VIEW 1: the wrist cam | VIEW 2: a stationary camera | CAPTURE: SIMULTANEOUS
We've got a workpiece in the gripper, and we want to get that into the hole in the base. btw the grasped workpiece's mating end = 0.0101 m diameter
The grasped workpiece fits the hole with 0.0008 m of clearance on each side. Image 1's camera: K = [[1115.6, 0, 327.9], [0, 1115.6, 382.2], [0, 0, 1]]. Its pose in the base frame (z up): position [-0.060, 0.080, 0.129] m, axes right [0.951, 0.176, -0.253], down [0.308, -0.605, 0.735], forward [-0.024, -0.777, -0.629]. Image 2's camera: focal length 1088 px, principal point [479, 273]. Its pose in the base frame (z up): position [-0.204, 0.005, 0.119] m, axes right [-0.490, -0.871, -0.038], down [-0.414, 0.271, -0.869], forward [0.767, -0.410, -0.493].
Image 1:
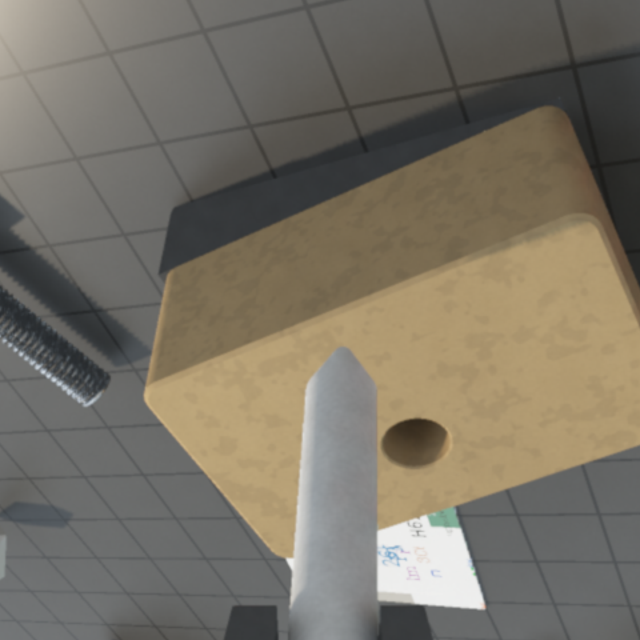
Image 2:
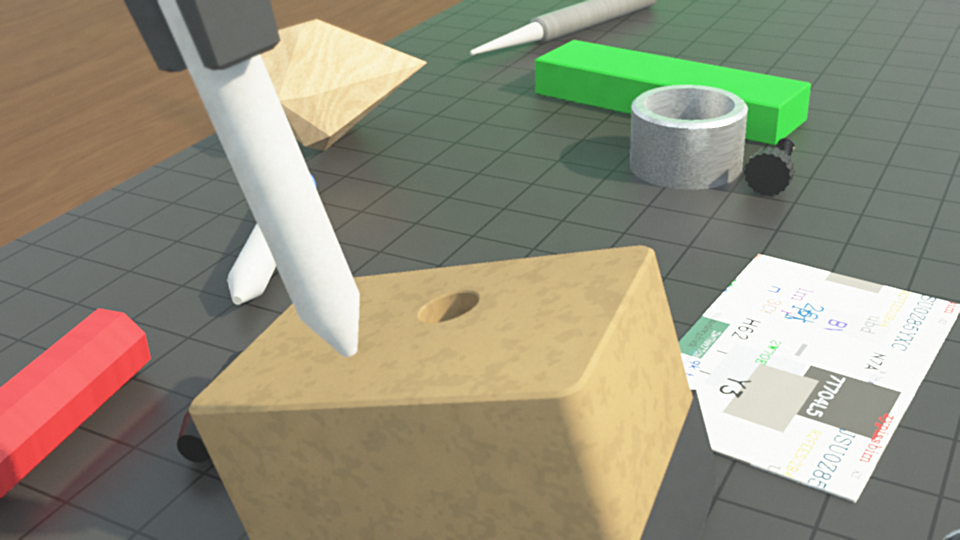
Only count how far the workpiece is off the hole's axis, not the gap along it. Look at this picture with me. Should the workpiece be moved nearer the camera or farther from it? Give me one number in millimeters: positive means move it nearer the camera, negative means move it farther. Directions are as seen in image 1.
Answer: -29 mm

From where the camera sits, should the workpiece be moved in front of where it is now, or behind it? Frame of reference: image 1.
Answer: behind

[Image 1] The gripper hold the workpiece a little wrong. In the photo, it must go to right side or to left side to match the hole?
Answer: Right side

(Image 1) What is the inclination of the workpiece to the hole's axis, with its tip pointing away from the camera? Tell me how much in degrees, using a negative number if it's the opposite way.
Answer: 2

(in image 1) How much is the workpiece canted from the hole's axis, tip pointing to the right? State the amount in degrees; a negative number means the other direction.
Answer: 1
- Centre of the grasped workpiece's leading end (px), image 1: [343, 353]
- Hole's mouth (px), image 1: [416, 444]
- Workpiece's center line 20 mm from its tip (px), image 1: [339, 445]
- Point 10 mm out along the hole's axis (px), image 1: [419, 487]
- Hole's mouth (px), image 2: [448, 306]
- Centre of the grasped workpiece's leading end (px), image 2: [349, 352]
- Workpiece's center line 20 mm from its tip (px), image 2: [303, 246]
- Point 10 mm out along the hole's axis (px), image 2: [432, 259]
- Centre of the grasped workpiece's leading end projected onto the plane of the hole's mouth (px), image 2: [368, 398]
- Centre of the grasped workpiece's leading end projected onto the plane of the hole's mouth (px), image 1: [342, 315]
